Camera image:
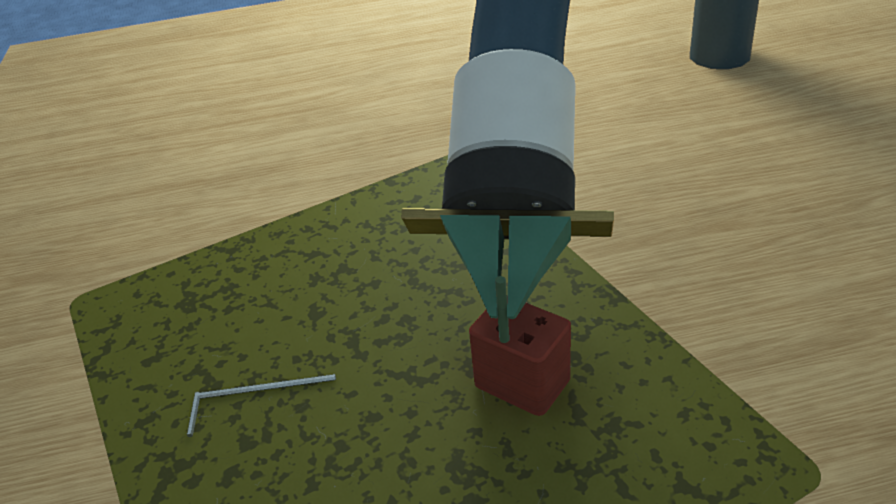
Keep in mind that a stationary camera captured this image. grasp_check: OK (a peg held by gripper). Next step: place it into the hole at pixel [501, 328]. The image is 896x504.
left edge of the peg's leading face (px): (499, 339)
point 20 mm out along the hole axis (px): (500, 302)
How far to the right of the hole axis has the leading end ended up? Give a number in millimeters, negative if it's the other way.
1.1
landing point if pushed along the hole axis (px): (504, 341)
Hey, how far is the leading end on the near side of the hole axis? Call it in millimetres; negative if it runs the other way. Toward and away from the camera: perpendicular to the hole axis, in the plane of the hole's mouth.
10.0
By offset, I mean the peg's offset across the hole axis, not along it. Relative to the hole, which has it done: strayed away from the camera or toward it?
toward
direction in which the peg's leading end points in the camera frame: [0.09, 0.77, 0.63]
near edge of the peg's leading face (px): (504, 343)
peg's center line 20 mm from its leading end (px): (502, 312)
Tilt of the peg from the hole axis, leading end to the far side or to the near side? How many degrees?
near side, 0.1°
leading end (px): (504, 339)
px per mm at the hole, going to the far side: 1.3
